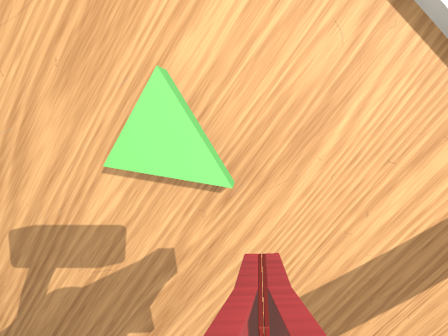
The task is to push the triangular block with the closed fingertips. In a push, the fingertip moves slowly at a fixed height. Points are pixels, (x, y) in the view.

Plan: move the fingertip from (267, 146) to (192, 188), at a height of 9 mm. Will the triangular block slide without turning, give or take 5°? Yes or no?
No
